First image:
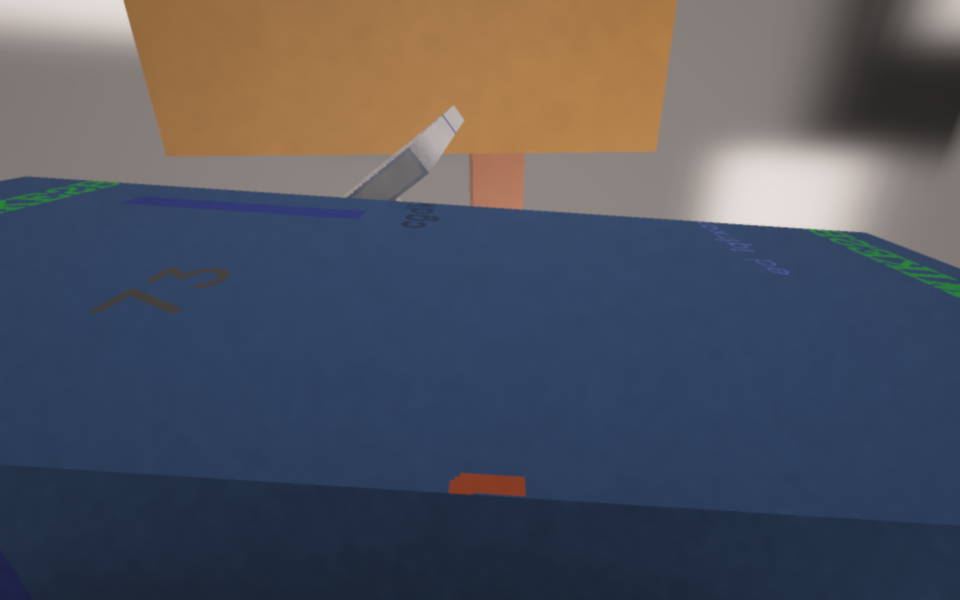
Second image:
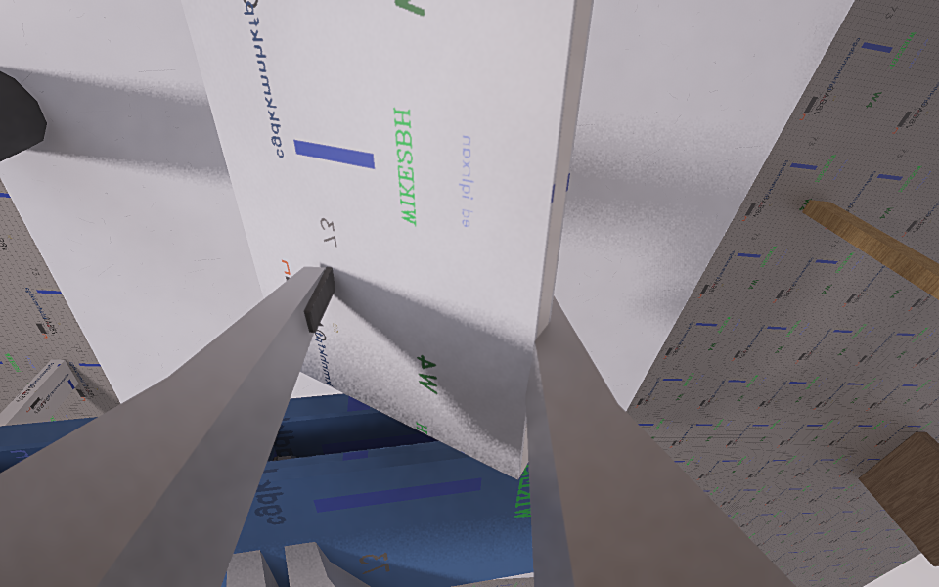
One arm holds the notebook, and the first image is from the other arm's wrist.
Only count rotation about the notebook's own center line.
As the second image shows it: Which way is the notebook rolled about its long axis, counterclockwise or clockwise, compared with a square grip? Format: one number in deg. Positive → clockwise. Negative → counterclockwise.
28.5
